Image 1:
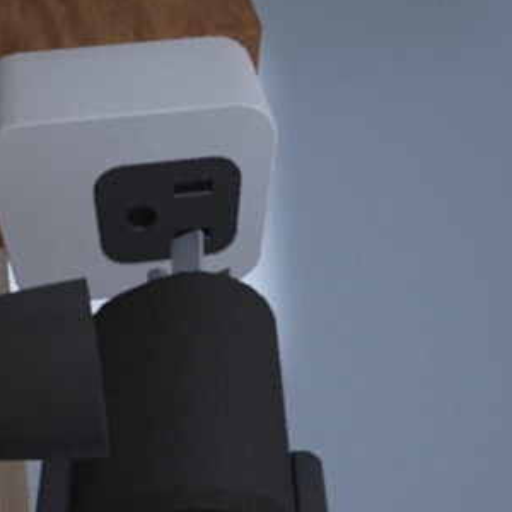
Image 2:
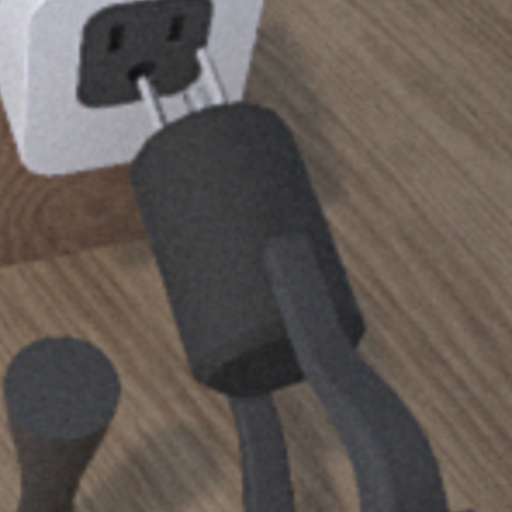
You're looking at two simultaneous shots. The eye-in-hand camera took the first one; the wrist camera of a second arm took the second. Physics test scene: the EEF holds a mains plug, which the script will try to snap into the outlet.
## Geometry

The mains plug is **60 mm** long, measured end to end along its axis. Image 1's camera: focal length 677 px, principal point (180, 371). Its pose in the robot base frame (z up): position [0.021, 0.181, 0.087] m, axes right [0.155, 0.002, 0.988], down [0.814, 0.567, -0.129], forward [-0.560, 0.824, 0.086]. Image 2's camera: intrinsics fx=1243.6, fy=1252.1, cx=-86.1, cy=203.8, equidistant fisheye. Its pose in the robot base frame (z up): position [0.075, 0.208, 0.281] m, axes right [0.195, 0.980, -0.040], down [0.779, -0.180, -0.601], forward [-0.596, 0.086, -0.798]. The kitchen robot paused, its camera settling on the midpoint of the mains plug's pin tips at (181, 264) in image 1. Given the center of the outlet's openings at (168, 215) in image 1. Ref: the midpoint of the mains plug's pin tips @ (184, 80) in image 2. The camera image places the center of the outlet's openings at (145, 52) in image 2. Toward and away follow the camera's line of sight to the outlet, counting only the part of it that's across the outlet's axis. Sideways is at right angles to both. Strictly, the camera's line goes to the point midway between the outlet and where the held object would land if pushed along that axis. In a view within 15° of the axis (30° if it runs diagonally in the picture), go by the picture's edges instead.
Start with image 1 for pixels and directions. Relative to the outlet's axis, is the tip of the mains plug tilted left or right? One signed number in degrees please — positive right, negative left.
8.9

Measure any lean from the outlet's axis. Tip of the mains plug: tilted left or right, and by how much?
Right by 8.9°

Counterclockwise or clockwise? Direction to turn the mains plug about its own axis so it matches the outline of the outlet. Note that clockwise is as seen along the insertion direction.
Clockwise

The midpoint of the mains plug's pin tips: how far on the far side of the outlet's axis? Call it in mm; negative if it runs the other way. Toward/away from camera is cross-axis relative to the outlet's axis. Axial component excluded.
4.9

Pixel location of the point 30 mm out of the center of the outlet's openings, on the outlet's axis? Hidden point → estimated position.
(192, 325)

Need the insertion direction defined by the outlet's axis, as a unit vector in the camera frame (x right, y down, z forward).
[-0.15, -0.81, 0.56]

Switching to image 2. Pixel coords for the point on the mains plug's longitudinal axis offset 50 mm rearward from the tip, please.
(266, 310)

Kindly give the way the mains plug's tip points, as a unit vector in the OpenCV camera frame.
[-0.20, -0.86, 0.46]

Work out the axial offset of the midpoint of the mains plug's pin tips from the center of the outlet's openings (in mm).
9.8 mm

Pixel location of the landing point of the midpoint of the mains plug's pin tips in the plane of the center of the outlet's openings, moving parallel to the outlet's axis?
(168, 44)

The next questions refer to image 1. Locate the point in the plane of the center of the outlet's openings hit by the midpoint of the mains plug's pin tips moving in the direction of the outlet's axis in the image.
(174, 231)
